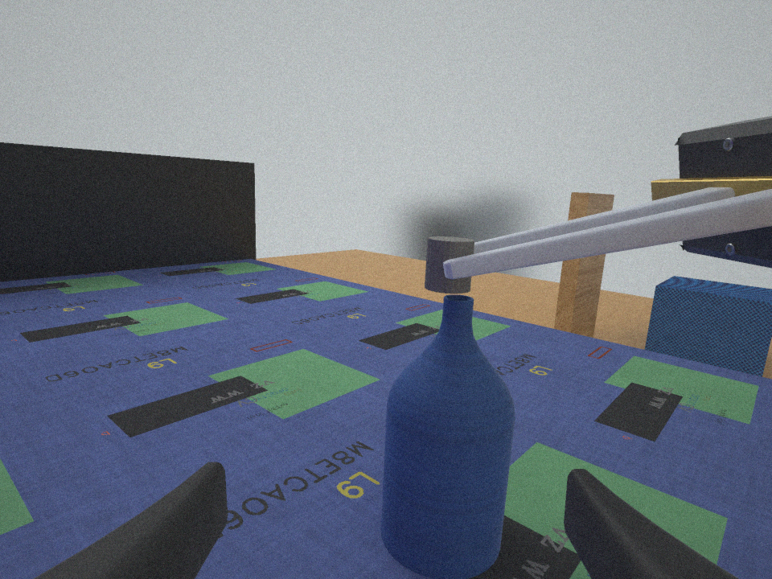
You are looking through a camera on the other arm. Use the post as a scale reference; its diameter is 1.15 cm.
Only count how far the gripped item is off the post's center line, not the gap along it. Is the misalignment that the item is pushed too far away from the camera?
No

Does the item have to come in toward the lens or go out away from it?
out

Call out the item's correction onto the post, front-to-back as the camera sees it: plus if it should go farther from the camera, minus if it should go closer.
+7.3 mm

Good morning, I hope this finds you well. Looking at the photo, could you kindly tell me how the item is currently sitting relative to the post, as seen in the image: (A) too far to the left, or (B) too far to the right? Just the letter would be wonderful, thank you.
A

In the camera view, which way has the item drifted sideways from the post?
To the left
